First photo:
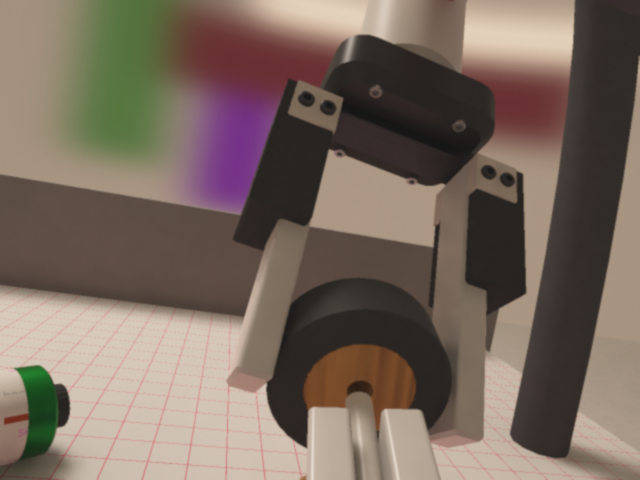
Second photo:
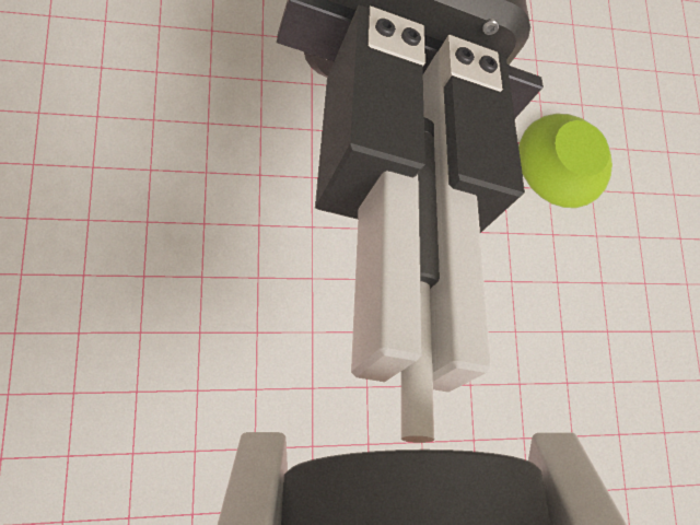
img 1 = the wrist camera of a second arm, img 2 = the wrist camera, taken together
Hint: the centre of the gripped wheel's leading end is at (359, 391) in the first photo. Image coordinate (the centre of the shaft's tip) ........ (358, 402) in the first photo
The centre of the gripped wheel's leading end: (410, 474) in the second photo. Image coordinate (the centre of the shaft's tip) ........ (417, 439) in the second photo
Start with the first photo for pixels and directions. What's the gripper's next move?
Shift the gripped wheel 0.7 mm left and 2.0 mm towards the camera. Then push it straight on.
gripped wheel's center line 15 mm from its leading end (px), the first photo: (354, 359)
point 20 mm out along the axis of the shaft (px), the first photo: (354, 359)
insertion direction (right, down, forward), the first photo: [0.00, 0.37, -0.93]
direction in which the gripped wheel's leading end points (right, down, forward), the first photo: [0.04, 0.39, -0.92]
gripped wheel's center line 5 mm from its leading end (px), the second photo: (411, 499)
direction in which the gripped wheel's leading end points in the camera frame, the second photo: [0.00, -0.87, 0.50]
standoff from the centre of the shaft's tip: 7.0 mm
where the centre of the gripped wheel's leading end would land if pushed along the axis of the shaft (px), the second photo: (409, 440)
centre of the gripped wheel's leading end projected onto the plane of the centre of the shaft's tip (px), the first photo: (361, 408)

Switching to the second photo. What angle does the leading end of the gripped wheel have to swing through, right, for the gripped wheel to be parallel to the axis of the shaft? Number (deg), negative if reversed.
3
